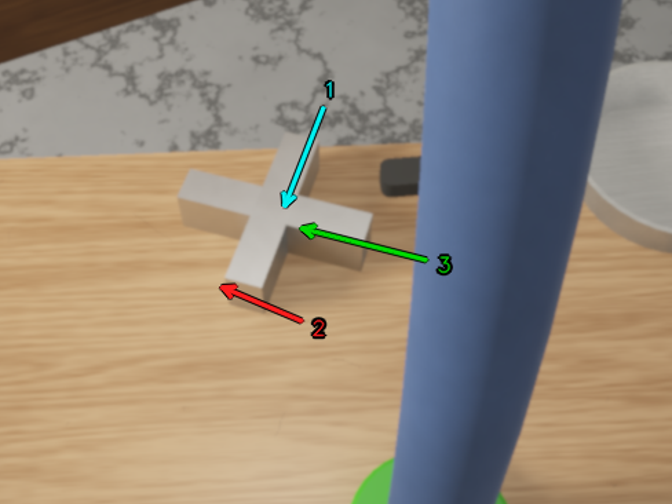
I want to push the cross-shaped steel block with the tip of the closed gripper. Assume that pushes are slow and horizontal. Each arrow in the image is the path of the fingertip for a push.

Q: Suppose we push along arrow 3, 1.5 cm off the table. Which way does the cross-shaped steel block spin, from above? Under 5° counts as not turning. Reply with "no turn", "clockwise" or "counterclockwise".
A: no turn
